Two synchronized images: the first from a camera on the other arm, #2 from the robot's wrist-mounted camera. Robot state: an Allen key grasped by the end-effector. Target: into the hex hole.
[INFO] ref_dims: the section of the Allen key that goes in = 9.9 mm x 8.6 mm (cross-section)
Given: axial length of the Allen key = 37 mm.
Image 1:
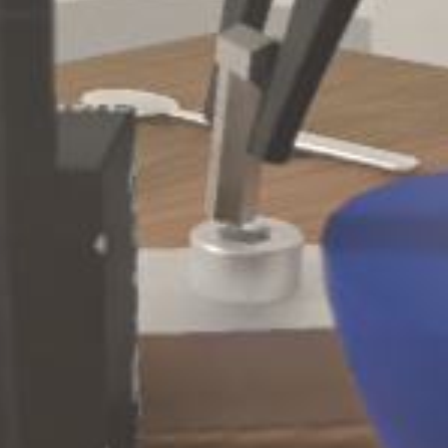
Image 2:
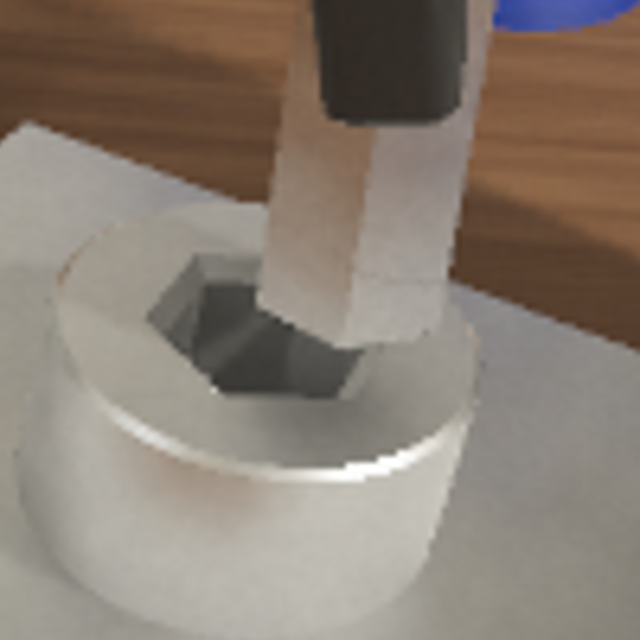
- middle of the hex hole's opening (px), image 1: (247, 233)
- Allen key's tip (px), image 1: (229, 219)
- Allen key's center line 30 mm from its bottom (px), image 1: (246, 64)
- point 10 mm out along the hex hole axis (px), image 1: (248, 183)
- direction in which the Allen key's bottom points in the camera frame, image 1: [-0.08, 0.94, 0.32]
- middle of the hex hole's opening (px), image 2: (272, 323)
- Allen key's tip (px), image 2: (350, 299)
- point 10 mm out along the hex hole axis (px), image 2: (316, 154)
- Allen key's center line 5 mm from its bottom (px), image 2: (364, 211)
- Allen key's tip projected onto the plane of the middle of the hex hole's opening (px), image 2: (337, 348)
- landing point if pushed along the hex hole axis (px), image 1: (229, 233)
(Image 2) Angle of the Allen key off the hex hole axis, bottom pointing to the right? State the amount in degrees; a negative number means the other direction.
5
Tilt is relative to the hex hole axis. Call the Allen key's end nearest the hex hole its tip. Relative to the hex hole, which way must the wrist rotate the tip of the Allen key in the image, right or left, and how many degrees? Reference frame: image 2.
Left, 5 degrees
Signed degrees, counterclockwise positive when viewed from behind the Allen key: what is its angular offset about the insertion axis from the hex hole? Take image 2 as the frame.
+14
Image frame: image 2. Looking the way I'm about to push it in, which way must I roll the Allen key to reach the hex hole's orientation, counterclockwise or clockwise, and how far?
Clockwise, 14°.
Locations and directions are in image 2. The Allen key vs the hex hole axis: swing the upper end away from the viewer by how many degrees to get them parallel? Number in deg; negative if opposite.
-1
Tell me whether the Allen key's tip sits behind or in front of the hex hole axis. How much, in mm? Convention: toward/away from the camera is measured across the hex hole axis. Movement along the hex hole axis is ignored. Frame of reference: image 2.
in front, 0.7 mm
